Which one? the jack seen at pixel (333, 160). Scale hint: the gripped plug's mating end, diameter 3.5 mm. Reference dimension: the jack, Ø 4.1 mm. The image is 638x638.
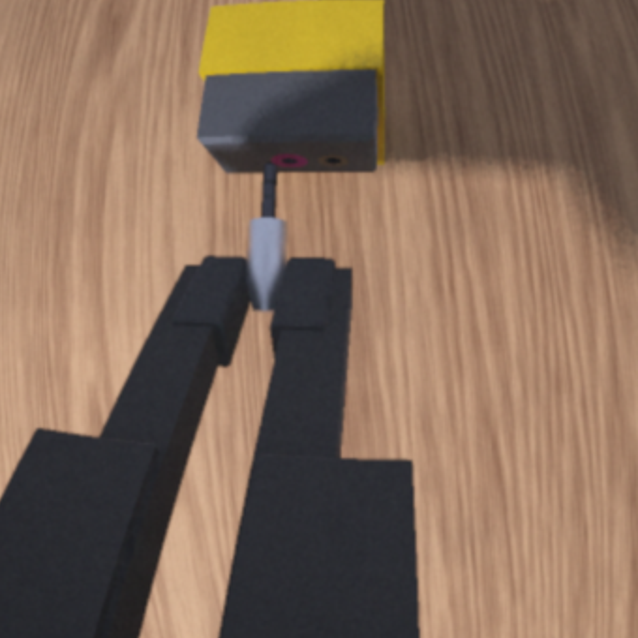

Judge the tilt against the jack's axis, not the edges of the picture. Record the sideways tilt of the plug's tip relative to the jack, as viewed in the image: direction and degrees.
Left, 2°

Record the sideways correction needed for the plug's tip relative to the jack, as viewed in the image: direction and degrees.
Right, 2°

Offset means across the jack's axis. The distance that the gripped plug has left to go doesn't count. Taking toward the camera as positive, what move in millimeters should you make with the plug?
-4 mm

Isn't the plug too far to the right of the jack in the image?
No

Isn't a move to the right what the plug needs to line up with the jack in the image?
Yes
